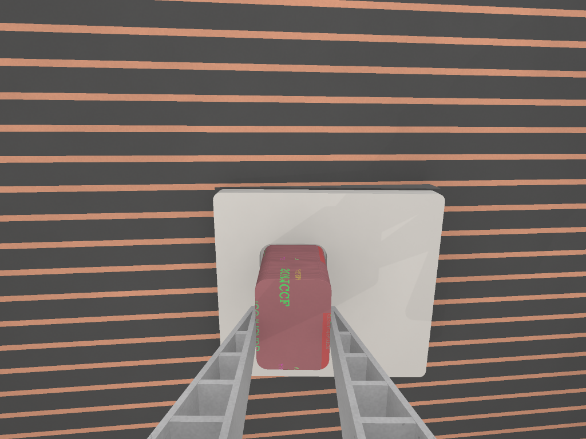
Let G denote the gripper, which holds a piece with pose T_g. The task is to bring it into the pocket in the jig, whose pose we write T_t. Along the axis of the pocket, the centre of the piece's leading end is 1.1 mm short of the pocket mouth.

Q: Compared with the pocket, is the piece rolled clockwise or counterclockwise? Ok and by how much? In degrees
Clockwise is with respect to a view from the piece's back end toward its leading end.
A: 0.0 deg

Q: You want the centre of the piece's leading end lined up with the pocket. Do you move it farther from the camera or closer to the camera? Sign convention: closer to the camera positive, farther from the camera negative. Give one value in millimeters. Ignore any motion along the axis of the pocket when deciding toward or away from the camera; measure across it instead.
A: -2

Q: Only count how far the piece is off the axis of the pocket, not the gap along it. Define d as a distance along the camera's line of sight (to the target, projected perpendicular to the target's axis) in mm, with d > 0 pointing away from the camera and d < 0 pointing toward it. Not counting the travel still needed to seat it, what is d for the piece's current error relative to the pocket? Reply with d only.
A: -2
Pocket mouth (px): (293, 285)
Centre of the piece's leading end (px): (293, 282)
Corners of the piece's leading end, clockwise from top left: (263, 244), (324, 245), (322, 318), (264, 318)
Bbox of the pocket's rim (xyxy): [259, 243, 327, 324]
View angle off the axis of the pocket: 24.9 deg
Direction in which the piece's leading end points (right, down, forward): [0.01, -0.26, 0.97]
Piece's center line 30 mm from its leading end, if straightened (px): (293, 316)
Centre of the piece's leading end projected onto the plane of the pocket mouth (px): (293, 281)
